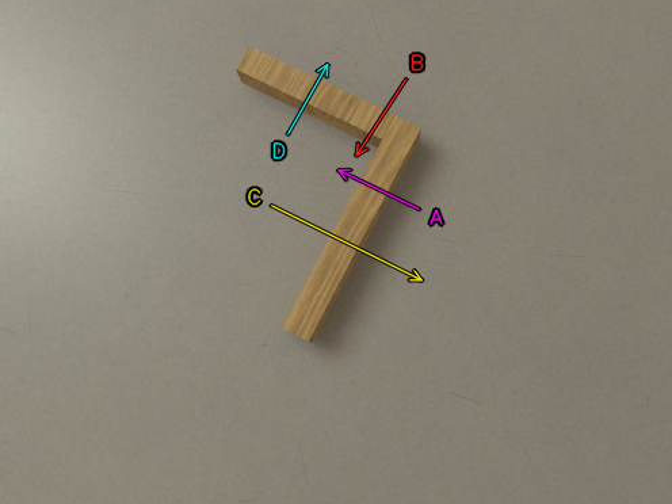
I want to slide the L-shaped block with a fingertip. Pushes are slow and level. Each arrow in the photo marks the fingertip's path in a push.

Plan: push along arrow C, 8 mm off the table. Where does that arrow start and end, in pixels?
From (271, 205) to (421, 280)

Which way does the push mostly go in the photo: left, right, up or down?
right

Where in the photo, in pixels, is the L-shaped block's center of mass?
(338, 173)

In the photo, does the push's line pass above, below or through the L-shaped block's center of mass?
Below it

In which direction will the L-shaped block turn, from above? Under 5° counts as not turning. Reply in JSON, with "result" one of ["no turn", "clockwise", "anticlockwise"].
{"result": "anticlockwise"}
